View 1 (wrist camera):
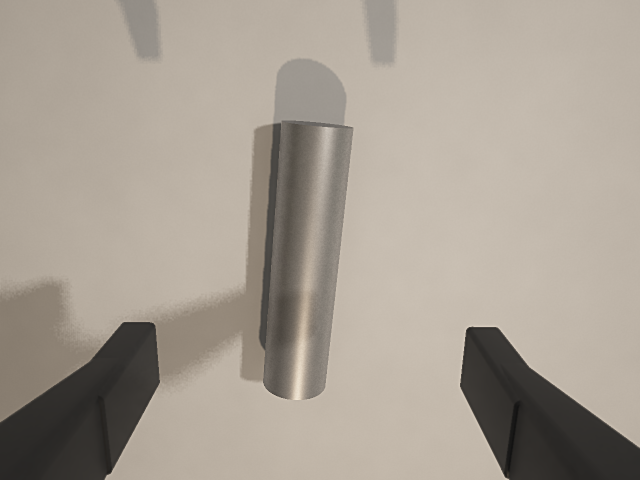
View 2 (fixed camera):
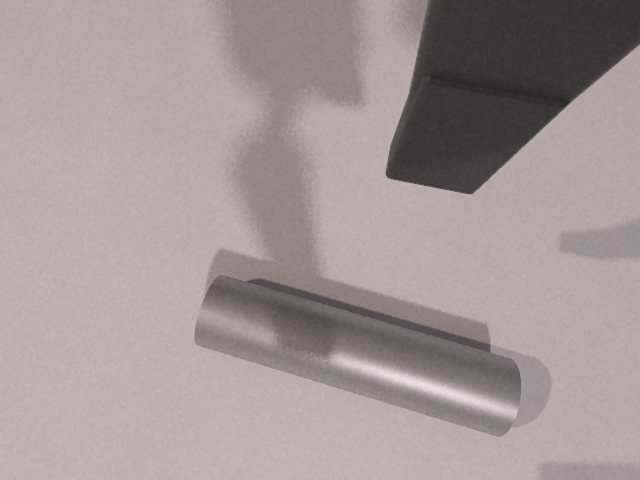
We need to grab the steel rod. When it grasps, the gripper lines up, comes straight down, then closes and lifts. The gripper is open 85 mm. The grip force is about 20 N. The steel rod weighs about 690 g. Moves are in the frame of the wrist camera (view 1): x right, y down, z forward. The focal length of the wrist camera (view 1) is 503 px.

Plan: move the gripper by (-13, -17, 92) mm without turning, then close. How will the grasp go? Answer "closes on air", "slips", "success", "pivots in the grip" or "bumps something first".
success
